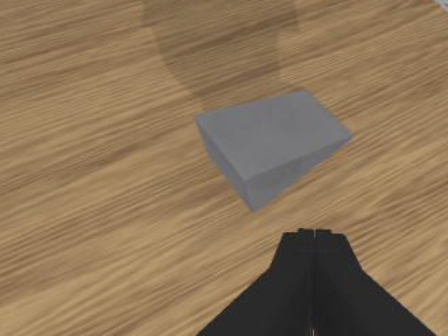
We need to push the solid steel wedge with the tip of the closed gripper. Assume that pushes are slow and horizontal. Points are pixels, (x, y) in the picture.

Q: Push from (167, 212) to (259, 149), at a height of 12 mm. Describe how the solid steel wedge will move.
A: It slides along with almost no turn.
